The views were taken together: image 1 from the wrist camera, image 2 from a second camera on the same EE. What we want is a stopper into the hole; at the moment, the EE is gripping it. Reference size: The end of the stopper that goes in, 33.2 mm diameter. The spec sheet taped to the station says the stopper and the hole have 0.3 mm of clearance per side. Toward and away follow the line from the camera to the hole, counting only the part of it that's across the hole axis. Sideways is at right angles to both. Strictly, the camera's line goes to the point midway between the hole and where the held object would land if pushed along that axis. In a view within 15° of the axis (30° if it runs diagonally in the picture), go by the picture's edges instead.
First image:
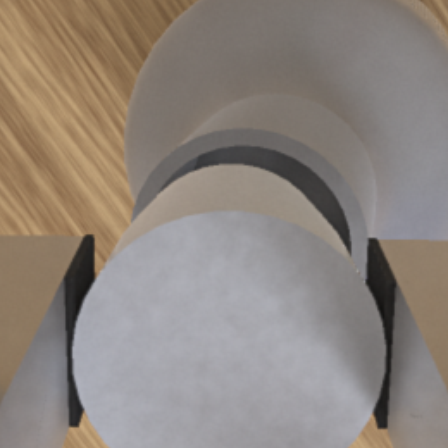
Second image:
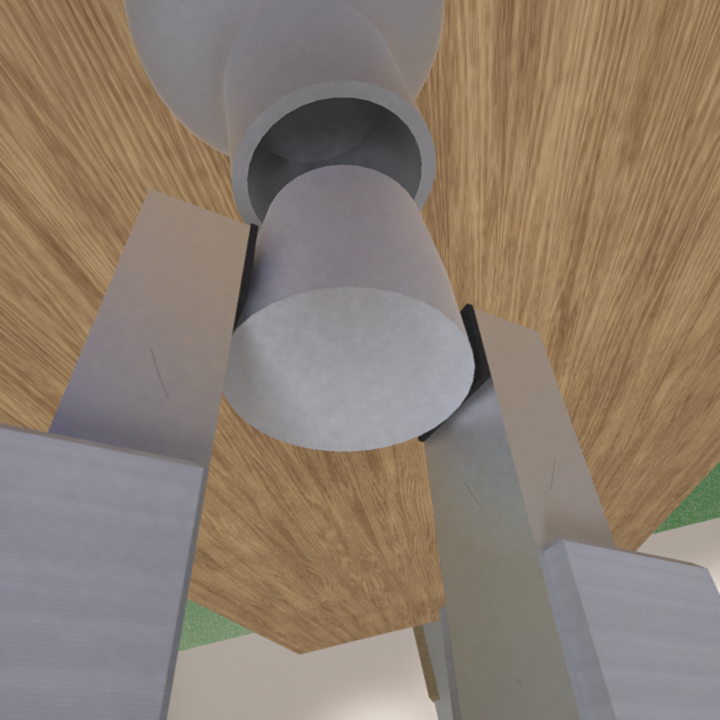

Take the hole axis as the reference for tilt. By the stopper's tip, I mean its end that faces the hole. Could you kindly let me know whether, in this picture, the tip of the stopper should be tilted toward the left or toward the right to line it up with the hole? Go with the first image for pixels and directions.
The tip should be tilted toward the right.
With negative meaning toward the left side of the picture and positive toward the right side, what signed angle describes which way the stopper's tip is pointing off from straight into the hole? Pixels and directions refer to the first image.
-9.4°
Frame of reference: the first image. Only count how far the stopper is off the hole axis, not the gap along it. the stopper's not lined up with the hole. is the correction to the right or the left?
to the right
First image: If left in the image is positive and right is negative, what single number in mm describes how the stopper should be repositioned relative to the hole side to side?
-1.3 mm
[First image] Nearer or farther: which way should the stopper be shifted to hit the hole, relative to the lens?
Farther
